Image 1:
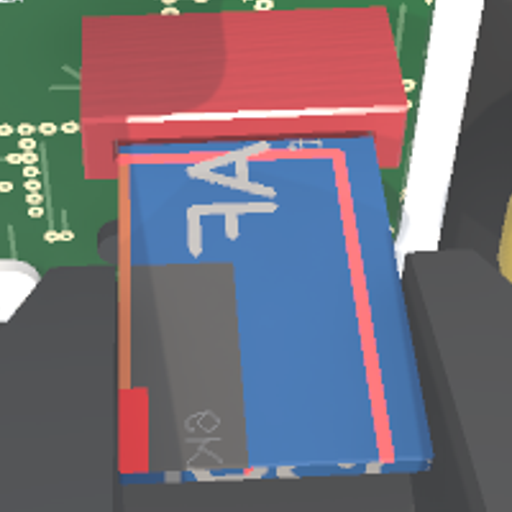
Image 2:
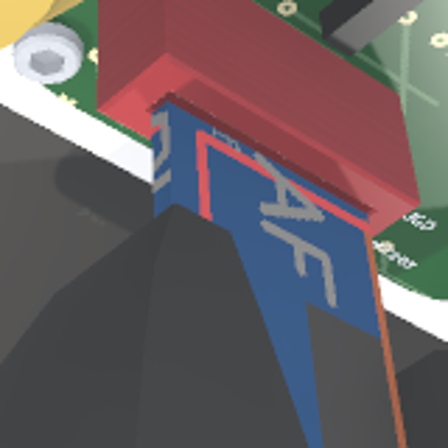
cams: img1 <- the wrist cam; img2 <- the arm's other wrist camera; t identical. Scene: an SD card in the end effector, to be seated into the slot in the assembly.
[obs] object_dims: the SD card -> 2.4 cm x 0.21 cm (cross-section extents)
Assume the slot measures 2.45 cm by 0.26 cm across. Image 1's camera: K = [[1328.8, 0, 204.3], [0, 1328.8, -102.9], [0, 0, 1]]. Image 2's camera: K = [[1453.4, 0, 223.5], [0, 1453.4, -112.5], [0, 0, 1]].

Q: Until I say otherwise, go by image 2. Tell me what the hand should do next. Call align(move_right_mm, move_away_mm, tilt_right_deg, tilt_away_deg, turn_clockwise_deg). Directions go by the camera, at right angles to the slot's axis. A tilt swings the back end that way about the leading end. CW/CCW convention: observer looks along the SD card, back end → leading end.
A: align(0.2, 0.0, 0, 0, 0)
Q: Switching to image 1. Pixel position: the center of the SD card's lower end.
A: (246, 147)
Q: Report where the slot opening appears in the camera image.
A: (244, 146)
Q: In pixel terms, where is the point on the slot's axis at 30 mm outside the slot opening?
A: (274, 445)
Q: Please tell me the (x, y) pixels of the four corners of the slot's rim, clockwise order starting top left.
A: (115, 142), (373, 132), (371, 150), (116, 160)
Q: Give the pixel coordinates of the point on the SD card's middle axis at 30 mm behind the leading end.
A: (274, 447)
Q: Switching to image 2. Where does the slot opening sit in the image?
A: (265, 162)
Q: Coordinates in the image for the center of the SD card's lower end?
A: (263, 164)
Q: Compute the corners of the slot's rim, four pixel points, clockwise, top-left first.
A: (149, 110), (169, 93), (373, 211), (352, 225)
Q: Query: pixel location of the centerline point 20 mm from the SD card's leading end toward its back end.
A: (284, 368)
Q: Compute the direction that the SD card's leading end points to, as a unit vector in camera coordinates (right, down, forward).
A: [-0.06, -0.63, 0.77]
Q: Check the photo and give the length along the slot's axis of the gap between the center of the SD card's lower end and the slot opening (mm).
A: 0.2 mm
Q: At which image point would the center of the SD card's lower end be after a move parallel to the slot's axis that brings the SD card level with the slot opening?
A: (263, 162)
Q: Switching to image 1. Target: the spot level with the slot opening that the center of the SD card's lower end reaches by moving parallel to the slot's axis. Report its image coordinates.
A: (246, 145)
